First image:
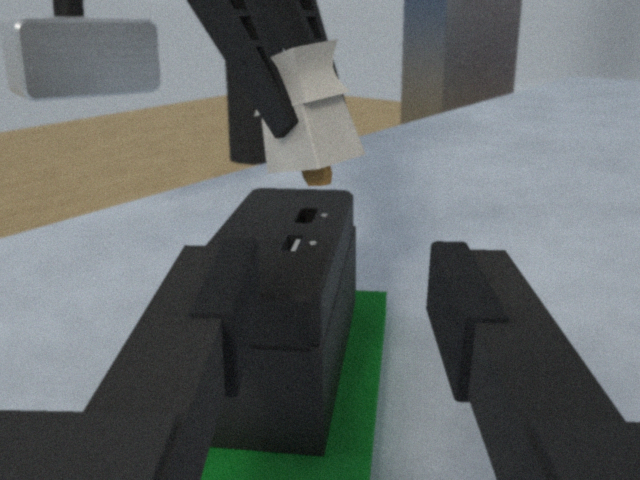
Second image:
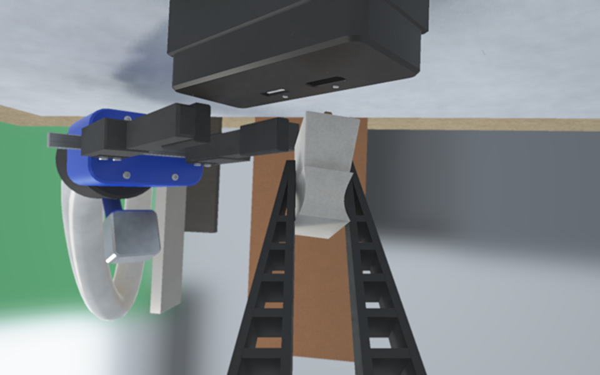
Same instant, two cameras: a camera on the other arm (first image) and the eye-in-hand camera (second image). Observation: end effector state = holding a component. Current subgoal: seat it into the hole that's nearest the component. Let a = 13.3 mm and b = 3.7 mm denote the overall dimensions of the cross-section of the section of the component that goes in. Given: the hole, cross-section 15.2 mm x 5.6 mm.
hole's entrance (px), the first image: [306, 215]
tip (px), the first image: [319, 184]
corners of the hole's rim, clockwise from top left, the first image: [301, 207], [318, 208], [311, 223], [293, 222]
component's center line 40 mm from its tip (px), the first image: [288, 56]
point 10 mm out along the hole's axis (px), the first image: [305, 185]
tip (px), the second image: [325, 118]
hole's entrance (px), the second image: [325, 82]
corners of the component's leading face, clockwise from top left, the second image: [324, 111], [332, 112], [327, 124], [319, 123]
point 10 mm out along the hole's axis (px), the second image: [324, 110]
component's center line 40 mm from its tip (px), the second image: [315, 226]
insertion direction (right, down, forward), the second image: [0.04, -1.00, 0.04]
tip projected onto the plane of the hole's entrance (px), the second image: [326, 87]
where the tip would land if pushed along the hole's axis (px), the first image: [320, 218]

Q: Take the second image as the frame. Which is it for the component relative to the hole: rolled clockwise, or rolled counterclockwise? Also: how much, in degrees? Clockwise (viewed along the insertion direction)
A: counterclockwise, 42.4°

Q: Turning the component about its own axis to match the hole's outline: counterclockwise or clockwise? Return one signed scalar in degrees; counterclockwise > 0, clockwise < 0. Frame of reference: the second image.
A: -42.4

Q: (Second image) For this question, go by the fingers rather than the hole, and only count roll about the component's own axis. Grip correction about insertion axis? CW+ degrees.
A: -8.2°

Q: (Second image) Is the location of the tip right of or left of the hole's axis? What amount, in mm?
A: right, 0.5 mm

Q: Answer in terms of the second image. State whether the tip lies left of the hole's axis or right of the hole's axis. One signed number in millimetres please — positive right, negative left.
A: 0.5

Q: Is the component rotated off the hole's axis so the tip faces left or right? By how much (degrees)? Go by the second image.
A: right, 3.2°

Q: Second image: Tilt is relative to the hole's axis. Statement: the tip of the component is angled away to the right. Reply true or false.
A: true

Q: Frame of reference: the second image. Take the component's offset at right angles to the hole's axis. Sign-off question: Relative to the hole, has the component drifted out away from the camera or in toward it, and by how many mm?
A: Out away from the camera, 6.0 mm

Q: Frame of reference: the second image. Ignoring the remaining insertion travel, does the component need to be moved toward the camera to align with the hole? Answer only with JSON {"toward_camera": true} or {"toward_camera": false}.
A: {"toward_camera": true}

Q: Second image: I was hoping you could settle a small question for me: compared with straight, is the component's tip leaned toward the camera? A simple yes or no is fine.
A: No

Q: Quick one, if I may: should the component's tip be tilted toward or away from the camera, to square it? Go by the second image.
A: Toward
